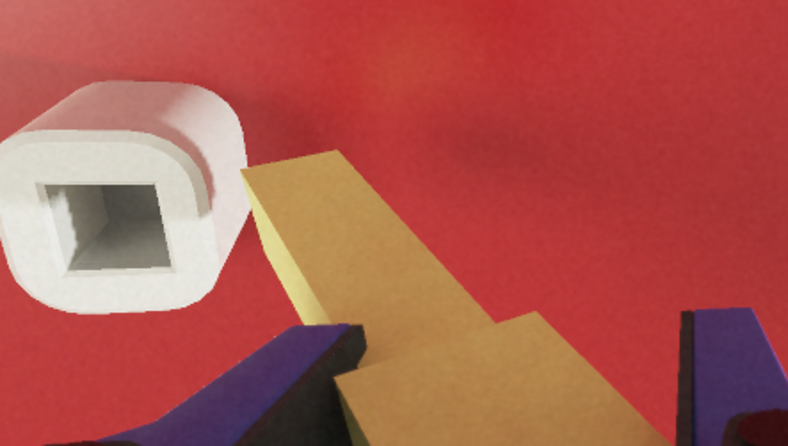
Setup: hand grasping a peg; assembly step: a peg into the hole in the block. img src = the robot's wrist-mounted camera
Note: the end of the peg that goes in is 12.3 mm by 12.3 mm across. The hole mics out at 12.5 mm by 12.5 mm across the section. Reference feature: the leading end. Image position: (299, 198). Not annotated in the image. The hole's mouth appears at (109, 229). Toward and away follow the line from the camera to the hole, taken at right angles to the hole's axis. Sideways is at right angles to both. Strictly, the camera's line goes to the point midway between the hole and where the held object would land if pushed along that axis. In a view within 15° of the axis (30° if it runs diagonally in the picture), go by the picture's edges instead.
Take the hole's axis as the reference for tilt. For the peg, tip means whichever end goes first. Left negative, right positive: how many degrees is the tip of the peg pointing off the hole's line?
-15°

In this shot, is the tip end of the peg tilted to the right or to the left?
It's tilted to the left.

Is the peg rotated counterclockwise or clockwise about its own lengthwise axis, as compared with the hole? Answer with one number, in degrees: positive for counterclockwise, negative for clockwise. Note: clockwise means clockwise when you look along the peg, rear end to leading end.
7

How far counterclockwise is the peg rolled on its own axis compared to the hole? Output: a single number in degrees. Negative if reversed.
7

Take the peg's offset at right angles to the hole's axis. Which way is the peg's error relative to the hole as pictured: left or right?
Right

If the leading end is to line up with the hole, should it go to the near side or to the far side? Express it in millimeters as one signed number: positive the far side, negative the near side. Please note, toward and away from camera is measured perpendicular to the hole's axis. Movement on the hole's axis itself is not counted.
17.9

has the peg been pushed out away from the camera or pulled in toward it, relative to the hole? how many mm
pulled in toward the camera, 17.9 mm
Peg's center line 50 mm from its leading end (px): (417, 365)
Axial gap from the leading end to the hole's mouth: 4.0 mm
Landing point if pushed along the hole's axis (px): (303, 189)
